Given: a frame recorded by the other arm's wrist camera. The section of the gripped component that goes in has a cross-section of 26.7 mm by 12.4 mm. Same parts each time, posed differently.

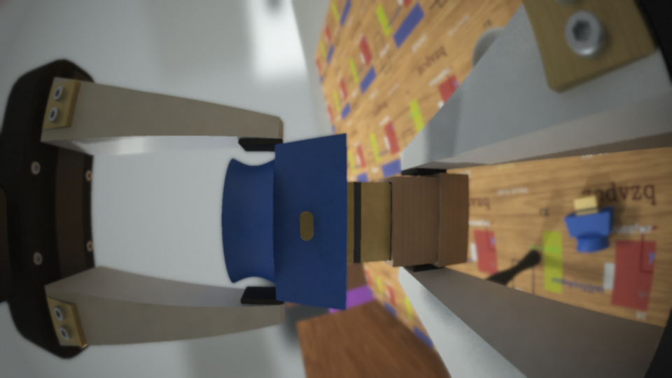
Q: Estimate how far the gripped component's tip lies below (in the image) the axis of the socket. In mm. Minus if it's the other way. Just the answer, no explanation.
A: 0.0
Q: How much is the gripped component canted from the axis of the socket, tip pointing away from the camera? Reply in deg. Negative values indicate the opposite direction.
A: 0.0
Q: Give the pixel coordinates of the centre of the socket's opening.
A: [384, 220]
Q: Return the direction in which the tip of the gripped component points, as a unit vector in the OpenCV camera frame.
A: [0.98, 0.01, 0.18]
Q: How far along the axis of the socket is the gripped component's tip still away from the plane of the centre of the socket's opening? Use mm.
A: 0.2 mm

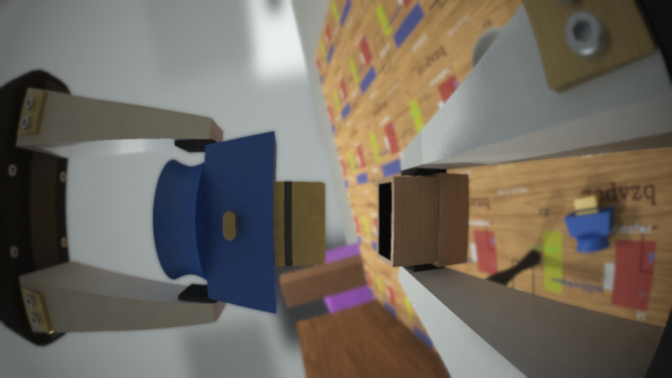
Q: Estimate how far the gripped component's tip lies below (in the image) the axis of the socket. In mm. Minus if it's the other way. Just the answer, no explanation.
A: 0.2
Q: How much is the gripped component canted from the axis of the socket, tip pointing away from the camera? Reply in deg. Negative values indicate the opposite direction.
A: 0.0
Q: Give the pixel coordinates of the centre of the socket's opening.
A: [384, 220]
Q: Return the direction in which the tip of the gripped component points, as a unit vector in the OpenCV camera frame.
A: [0.98, 0.01, 0.18]
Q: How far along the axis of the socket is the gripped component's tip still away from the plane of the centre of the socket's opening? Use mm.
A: 22.4 mm

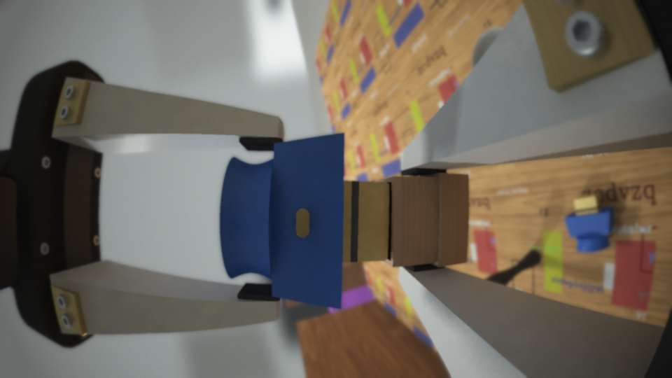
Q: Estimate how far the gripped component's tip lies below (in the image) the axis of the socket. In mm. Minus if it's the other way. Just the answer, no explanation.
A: 0.1
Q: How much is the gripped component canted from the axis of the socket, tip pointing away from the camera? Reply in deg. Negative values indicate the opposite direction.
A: -2.5
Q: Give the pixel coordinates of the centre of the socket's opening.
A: [384, 220]
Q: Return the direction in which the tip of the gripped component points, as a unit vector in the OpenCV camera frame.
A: [0.99, 0.03, 0.14]
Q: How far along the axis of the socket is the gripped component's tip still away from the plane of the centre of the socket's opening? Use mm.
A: 0.7 mm

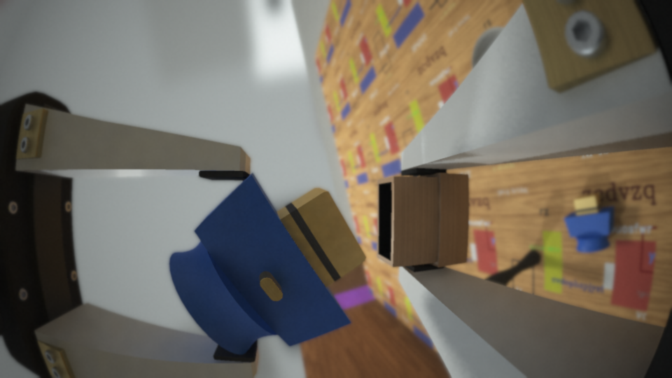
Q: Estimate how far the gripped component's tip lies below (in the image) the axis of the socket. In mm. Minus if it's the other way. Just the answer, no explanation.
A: 0.1
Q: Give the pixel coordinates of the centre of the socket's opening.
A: [384, 220]
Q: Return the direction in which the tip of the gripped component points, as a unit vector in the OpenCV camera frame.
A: [0.83, -0.52, 0.20]
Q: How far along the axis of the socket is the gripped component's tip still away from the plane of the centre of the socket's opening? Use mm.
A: 16.5 mm

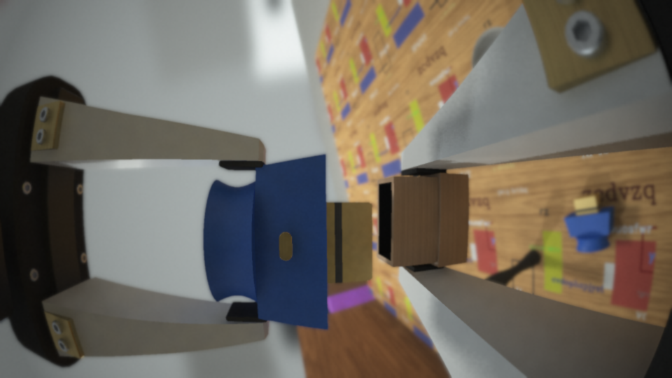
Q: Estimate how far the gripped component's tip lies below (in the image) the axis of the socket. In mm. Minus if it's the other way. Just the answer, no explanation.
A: 6.9
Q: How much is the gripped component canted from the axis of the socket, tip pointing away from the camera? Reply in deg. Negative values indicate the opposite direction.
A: 0.0
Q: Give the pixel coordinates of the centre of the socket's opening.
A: [384, 220]
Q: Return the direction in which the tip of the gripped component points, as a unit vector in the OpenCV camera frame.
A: [0.98, 0.01, 0.18]
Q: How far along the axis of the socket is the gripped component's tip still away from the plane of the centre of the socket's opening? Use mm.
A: 6.2 mm

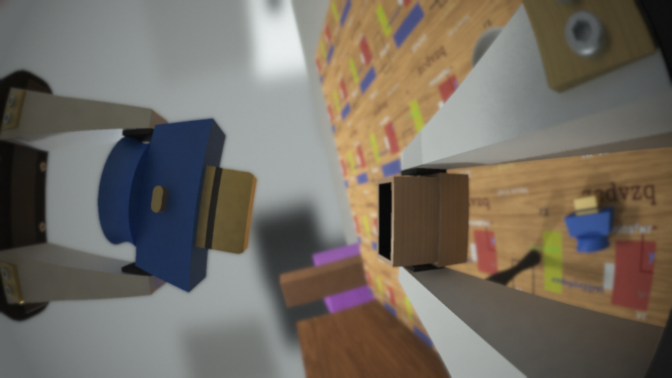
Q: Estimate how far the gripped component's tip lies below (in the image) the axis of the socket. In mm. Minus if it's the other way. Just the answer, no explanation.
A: -2.7
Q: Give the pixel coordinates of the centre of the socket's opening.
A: [384, 220]
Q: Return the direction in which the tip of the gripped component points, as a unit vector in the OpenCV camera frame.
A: [0.97, 0.15, 0.18]
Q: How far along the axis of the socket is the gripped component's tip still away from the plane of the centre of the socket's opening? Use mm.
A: 47.2 mm

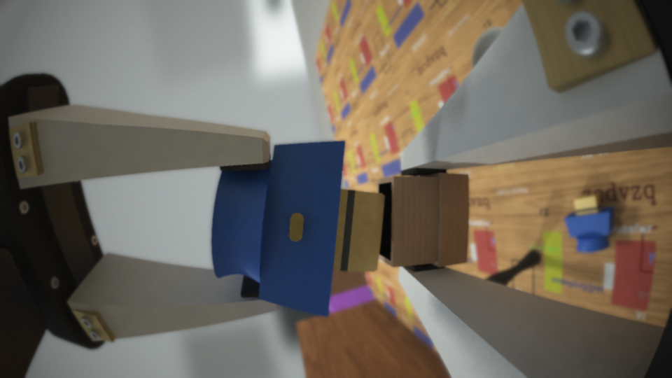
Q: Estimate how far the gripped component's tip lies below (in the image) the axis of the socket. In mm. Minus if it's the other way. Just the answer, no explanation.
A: 3.9
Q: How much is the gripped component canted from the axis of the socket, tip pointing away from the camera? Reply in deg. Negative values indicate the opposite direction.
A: 1.0
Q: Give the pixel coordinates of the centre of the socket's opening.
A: [384, 220]
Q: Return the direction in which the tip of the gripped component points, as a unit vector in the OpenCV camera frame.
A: [0.98, 0.12, 0.18]
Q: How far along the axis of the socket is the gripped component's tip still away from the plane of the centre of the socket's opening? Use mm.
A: 3.3 mm

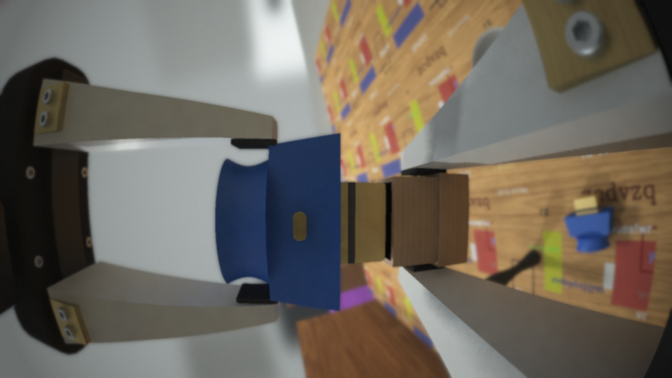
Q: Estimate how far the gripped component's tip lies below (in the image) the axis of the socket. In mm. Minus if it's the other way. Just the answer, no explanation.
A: 0.1
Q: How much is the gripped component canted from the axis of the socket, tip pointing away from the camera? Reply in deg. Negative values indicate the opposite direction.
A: 0.0
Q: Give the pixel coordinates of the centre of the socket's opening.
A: [384, 220]
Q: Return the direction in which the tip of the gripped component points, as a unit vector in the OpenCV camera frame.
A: [0.98, 0.01, 0.18]
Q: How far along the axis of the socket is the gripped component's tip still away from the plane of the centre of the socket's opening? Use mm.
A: 2.1 mm
